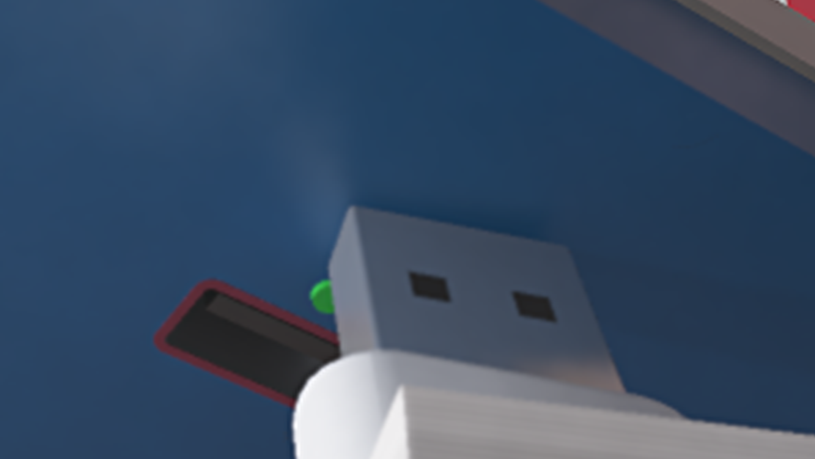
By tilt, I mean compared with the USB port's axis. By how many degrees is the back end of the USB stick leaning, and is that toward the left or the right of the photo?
4°, toward the left.

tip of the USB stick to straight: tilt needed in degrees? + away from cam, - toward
-3°

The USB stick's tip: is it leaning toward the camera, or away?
away

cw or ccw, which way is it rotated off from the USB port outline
ccw

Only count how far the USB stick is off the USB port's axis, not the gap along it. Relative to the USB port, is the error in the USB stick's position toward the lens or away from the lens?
Toward the lens

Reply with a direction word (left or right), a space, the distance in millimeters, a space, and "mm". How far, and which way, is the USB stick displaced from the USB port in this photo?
right 10.4 mm

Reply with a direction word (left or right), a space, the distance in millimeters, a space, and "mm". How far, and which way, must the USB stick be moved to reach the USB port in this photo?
left 10.4 mm

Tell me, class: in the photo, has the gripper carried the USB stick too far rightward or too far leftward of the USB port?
It has carried it too far rightward.
